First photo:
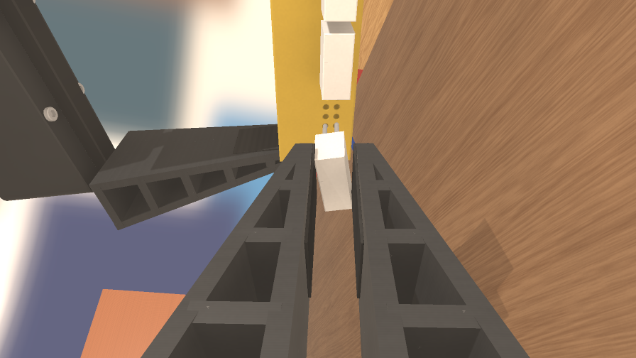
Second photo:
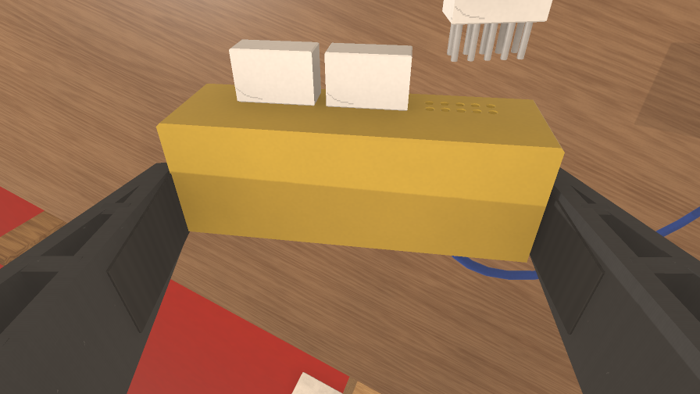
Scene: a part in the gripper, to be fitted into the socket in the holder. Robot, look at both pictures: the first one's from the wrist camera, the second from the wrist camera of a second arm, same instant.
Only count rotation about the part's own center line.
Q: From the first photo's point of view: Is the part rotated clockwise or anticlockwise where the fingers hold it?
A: anticlockwise
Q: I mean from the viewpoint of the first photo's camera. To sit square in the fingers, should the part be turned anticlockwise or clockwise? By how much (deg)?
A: 8° clockwise
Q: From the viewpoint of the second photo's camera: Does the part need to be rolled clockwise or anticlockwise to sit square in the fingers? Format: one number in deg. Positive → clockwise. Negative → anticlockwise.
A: 8
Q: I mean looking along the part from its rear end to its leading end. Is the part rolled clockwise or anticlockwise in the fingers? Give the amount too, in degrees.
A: 8° anticlockwise
